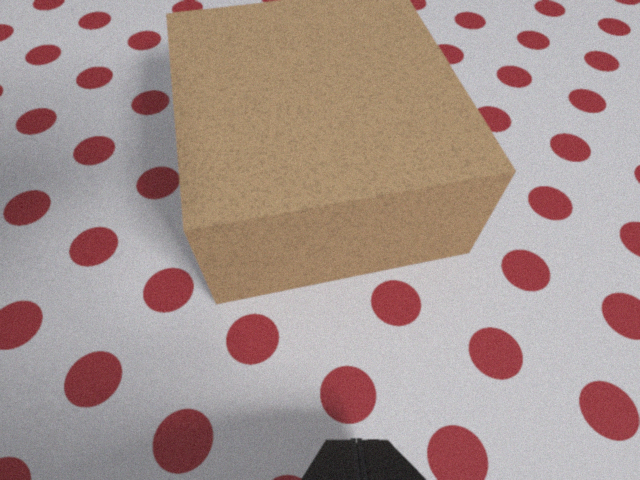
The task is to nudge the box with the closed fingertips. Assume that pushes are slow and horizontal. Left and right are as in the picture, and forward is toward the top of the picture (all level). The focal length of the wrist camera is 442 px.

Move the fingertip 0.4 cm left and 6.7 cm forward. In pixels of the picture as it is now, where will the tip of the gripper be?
[332, 217]

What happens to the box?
It slides along with almost no turn.
